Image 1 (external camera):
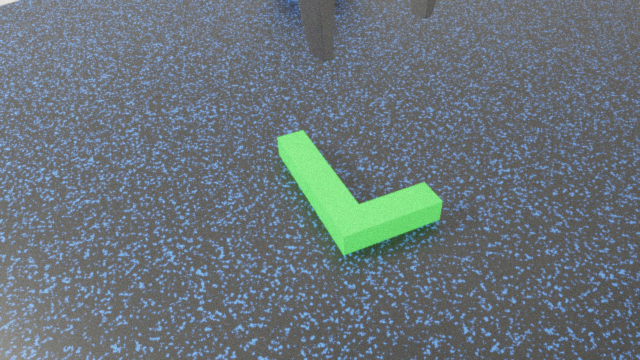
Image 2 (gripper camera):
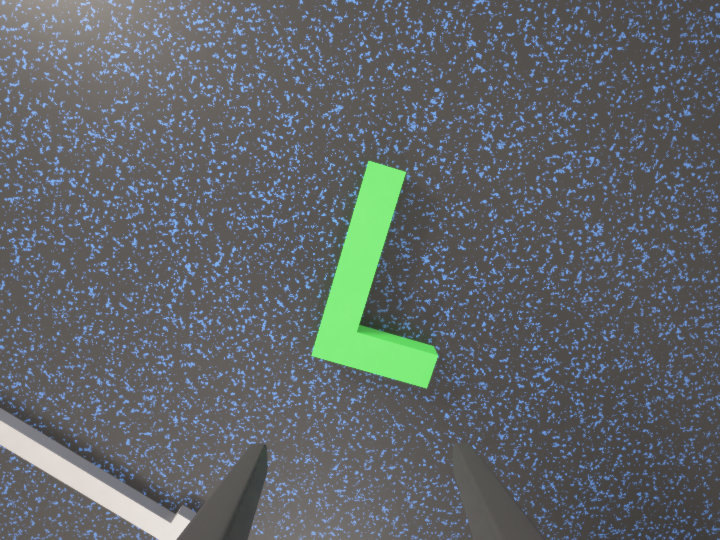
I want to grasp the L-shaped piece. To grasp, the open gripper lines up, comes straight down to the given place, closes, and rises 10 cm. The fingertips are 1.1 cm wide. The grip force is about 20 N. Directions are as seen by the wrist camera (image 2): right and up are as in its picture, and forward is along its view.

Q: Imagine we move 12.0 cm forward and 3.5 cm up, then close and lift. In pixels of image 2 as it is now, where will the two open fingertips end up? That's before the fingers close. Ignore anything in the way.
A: (306, 316) and (412, 316)

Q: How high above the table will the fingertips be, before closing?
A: 0.7 cm

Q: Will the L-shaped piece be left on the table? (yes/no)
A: no

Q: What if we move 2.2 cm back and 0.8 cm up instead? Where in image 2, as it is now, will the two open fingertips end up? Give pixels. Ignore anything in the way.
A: (252, 458) and (468, 457)

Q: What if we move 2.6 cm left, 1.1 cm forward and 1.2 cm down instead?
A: (199, 477) and (373, 476)
